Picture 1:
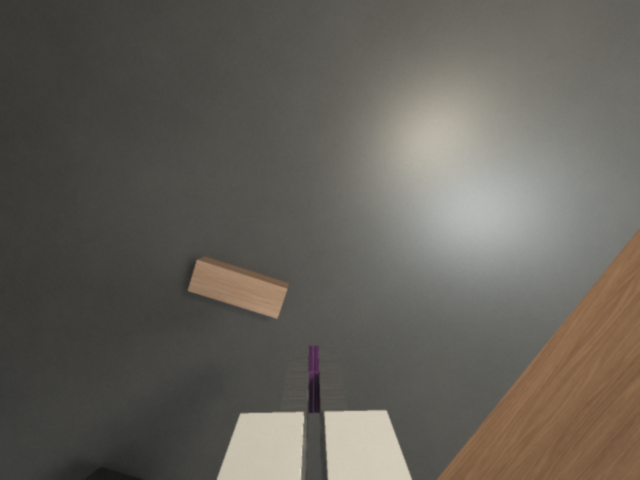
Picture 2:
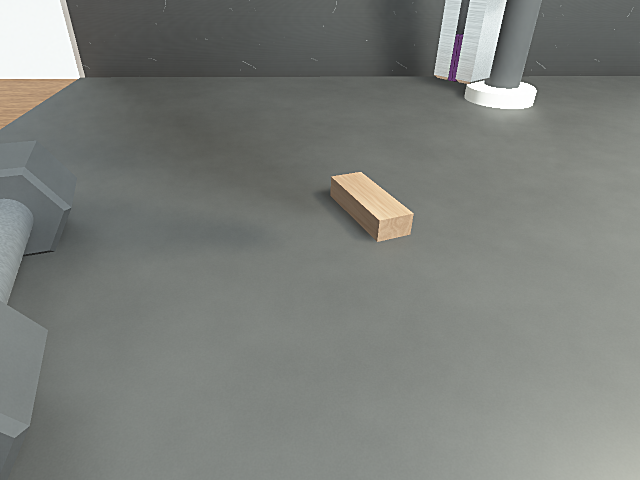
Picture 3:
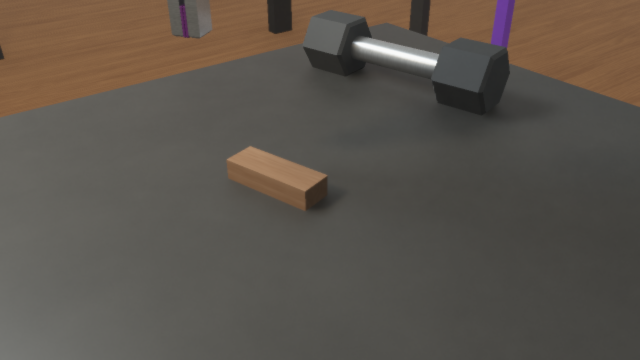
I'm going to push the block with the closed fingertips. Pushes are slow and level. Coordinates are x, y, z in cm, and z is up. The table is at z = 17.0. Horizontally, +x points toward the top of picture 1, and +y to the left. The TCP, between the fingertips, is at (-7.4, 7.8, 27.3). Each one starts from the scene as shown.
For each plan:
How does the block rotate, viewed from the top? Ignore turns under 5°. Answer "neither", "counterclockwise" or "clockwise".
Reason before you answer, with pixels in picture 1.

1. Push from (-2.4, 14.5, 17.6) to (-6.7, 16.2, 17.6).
Center of mass: (240, 286)
Path: (226, 234) to (208, 287)
Looking along the push, its line passes 2.4 cm right of the center of mass.
Pushing on the right turns it counterclockwise.
Answer: counterclockwise

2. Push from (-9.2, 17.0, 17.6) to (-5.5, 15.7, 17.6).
Center of mass: (240, 286)
Path: (199, 318) to (213, 272)
Looking along the push, its line passes 2.4 cm left of the center of mass.
Pushing on the left turns it clockwise.
Answer: clockwise
